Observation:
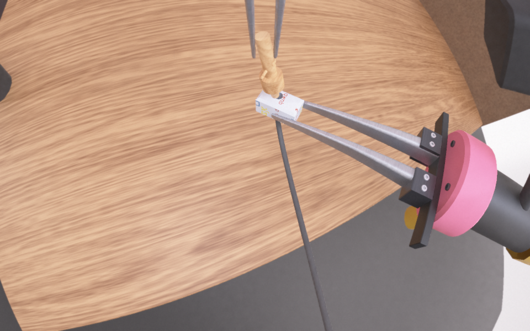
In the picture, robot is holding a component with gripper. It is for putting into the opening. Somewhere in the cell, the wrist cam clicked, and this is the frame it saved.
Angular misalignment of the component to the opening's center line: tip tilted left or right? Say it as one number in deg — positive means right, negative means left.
10
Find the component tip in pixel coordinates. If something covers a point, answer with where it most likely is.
(275, 95)
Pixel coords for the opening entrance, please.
(278, 95)
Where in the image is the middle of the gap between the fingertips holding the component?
(264, 56)
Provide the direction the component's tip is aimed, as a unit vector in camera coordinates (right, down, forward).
[0.17, 0.36, 0.92]
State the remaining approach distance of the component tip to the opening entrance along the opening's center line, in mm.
0.9 mm
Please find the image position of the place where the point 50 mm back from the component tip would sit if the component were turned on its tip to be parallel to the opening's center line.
(279, 39)
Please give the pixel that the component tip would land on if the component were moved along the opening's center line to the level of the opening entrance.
(275, 96)
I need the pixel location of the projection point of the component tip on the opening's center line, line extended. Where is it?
(278, 94)
